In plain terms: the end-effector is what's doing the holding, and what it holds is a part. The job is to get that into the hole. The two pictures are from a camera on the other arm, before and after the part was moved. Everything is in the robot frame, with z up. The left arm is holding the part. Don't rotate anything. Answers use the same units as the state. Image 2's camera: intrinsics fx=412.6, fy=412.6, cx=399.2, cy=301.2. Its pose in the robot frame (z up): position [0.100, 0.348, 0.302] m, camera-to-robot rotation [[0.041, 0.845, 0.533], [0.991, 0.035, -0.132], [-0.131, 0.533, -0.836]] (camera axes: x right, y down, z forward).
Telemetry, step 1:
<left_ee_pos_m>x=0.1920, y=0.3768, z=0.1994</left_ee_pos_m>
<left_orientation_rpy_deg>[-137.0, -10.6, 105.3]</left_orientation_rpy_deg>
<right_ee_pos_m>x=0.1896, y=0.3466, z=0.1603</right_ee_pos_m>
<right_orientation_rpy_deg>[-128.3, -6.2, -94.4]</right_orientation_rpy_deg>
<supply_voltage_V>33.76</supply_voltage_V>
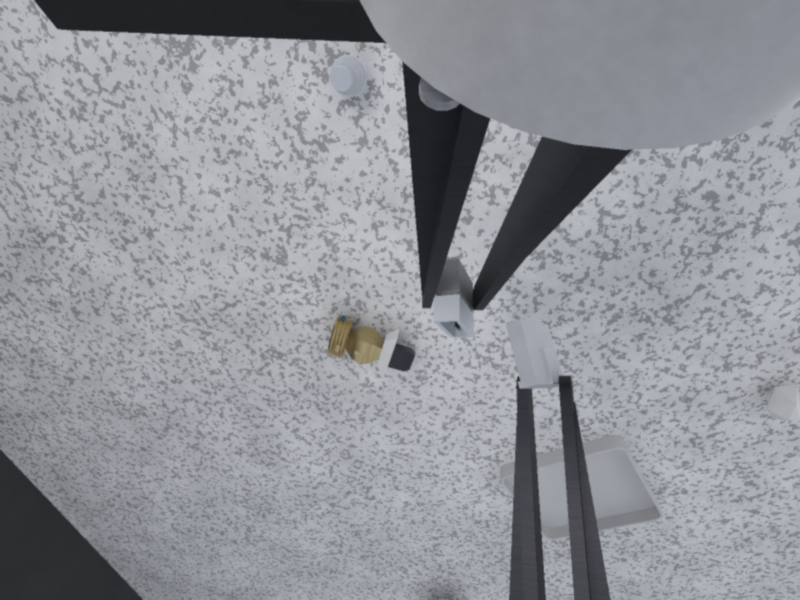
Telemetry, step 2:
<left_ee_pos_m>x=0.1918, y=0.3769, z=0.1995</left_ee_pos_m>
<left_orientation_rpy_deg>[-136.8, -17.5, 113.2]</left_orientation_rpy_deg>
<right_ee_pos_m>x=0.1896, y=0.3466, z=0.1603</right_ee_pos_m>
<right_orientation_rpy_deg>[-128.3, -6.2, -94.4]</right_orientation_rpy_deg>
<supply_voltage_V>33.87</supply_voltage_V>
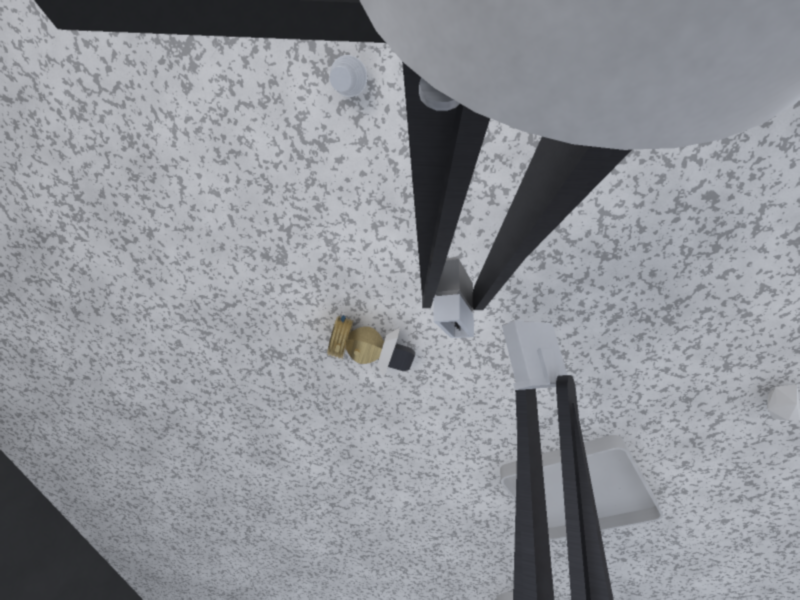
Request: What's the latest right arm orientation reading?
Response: [-128.3, -6.2, -94.4]
